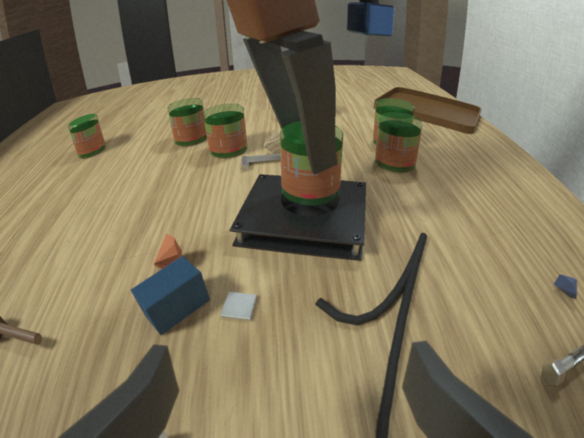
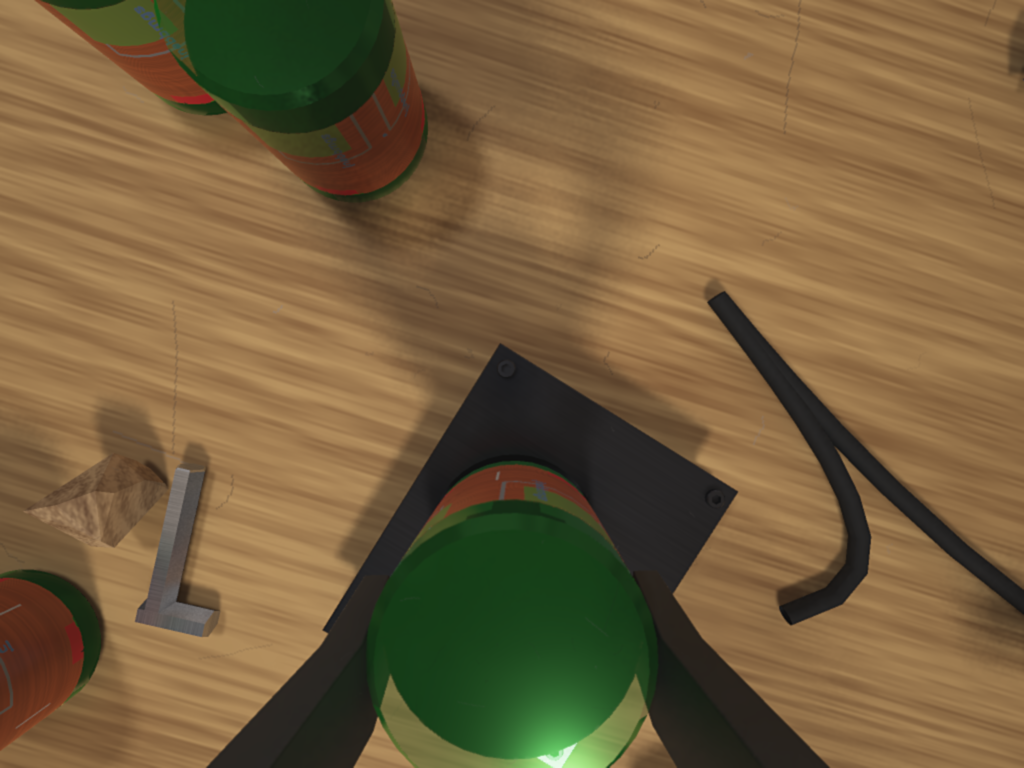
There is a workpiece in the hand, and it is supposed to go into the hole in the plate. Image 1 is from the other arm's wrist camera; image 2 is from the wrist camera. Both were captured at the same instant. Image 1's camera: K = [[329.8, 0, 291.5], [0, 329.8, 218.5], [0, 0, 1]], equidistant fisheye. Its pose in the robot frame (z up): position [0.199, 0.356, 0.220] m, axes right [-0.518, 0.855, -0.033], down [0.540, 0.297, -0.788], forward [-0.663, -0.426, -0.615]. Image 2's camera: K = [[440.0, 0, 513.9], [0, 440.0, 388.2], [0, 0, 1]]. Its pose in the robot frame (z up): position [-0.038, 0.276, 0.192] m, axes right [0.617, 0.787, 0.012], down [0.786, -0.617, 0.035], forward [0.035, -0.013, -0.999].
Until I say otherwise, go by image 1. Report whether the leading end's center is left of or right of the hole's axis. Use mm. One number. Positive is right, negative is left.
0.4
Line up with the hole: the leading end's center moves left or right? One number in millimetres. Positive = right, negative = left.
-0.4
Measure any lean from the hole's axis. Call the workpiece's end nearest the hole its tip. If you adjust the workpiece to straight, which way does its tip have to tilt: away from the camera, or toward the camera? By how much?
Away from the camera, 2 degrees
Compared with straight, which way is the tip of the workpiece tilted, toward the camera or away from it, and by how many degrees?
Toward the camera, 2°
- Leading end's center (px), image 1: (310, 191)
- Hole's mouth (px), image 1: (310, 198)
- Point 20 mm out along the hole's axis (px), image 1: (310, 177)
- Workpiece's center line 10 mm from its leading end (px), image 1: (310, 180)
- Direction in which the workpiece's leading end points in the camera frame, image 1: [0.01, 0.81, 0.59]
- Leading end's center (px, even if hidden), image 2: (514, 544)
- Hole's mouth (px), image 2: (513, 536)
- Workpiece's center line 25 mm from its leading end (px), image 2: (513, 585)
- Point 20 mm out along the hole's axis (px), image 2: (514, 566)
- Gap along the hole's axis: 7.1 mm
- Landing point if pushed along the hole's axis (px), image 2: (514, 535)
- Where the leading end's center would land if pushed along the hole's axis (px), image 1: (310, 198)
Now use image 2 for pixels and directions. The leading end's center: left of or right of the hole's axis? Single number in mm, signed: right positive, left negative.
0.1
